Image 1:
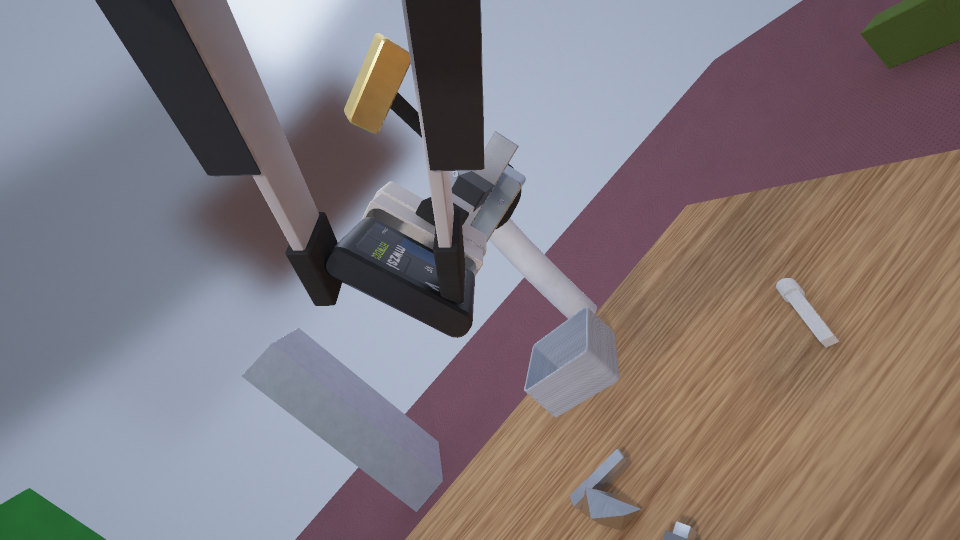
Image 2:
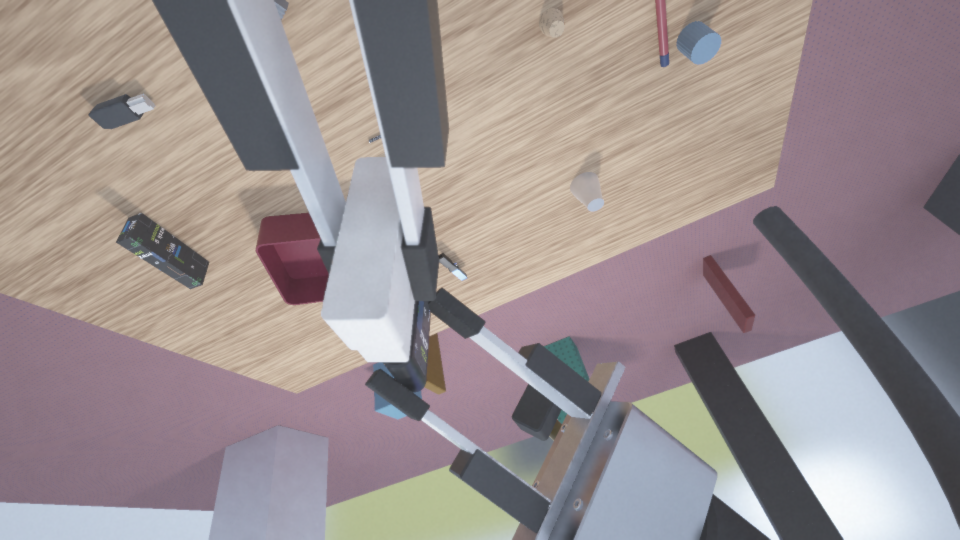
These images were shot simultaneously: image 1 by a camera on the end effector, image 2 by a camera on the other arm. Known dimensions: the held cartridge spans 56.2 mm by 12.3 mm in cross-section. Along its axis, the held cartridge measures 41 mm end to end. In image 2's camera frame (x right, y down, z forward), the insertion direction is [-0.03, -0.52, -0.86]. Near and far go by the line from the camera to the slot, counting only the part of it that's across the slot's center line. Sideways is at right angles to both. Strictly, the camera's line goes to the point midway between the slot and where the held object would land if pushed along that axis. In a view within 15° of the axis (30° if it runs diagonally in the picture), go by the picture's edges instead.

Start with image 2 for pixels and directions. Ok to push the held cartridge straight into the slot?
Yes. It's lined up and straight, so push it straight in.

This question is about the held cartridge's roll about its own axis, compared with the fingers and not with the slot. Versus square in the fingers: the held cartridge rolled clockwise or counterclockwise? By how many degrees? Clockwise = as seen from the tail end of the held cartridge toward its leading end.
clockwise, 31.9°
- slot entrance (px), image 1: (421, 246)
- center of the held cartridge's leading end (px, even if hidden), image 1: (417, 255)
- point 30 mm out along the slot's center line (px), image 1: (410, 270)
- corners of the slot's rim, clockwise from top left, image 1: (372, 204), (480, 263), (466, 285), (360, 227)
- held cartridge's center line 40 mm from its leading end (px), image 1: (400, 295)
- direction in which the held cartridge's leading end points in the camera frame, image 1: [0.01, -0.39, 0.92]
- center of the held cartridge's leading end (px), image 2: (402, 302)
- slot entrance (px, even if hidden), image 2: (396, 289)
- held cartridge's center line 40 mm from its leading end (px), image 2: (417, 336)
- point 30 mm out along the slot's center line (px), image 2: (409, 320)
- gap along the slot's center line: 11.7 mm
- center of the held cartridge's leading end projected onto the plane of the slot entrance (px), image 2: (396, 289)
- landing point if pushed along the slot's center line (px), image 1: (421, 246)
